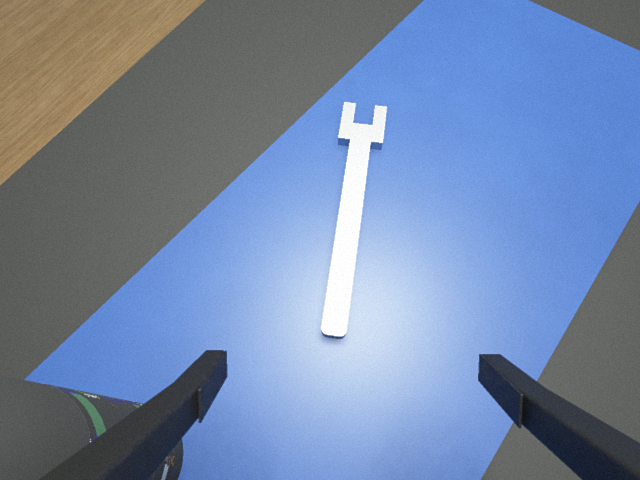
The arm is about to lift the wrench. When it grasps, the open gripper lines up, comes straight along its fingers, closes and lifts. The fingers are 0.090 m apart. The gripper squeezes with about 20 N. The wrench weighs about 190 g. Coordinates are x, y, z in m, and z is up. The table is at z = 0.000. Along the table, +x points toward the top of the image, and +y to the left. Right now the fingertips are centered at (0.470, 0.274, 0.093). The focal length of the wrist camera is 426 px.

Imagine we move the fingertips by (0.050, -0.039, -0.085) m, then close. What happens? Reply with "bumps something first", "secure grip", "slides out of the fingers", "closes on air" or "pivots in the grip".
bumps something first

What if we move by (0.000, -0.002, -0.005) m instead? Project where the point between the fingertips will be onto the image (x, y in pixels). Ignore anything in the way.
(357, 367)

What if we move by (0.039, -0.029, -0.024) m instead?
(412, 284)

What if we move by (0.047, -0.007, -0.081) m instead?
(354, 303)

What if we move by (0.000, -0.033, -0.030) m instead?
(426, 376)

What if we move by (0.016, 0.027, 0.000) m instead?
(280, 320)

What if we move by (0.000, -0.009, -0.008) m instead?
(374, 368)

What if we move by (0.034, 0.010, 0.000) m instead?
(324, 276)

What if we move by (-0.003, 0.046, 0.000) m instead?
(223, 373)
